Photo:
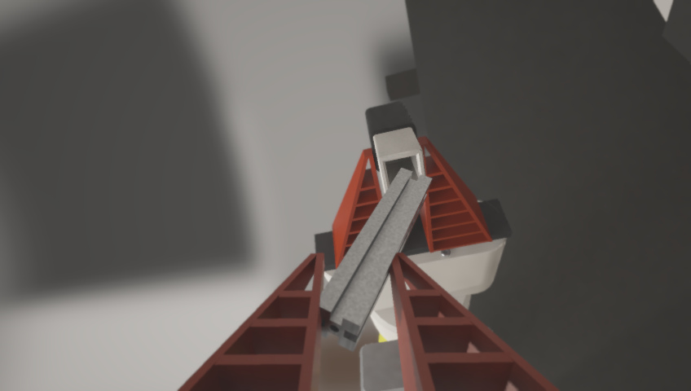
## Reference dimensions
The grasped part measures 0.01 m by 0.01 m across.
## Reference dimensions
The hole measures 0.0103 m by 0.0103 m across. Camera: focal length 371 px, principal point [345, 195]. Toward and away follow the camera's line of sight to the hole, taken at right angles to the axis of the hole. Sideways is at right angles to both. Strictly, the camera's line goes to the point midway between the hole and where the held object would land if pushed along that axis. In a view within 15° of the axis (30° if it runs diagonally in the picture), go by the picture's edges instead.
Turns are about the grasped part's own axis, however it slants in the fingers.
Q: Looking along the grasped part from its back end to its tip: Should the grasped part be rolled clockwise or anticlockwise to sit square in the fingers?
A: anticlockwise

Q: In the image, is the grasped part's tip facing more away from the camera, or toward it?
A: away

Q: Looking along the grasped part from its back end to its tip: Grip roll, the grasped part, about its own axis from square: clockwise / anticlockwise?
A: clockwise
